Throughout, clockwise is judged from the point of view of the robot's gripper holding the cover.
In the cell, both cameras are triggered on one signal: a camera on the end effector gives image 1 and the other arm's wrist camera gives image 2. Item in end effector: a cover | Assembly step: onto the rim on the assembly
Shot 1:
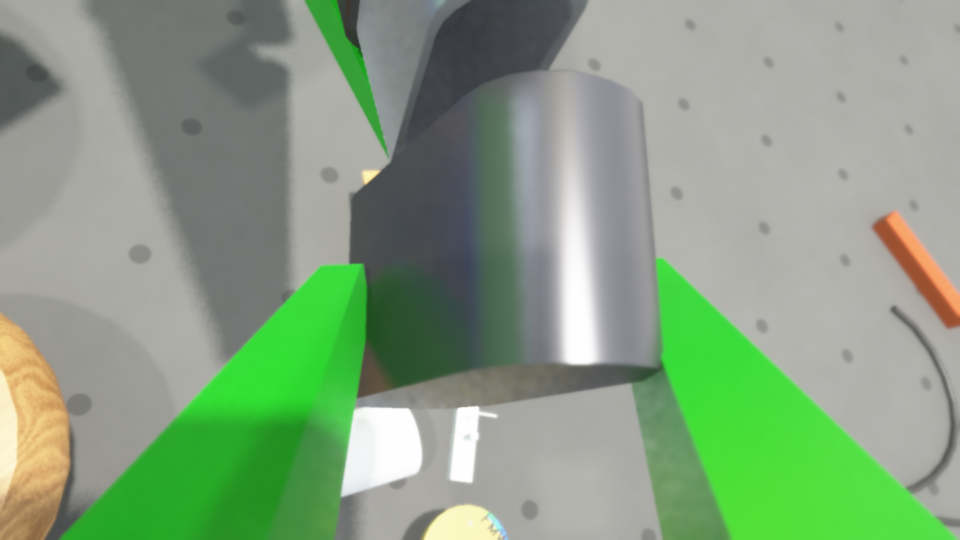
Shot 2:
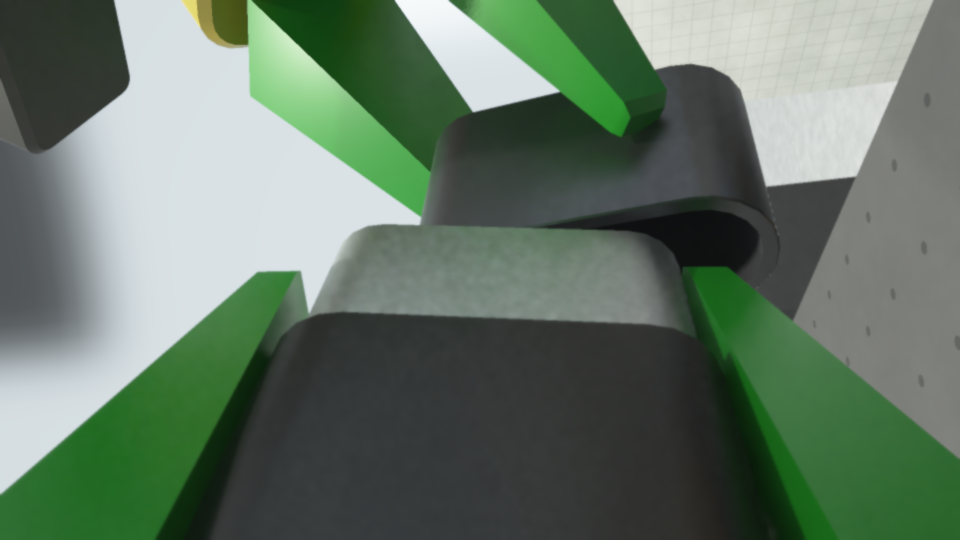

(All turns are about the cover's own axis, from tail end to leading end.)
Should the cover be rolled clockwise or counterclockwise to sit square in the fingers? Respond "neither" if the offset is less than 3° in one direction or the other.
counterclockwise

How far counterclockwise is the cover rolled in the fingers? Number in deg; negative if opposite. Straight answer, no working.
-32

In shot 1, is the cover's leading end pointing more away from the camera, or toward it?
away
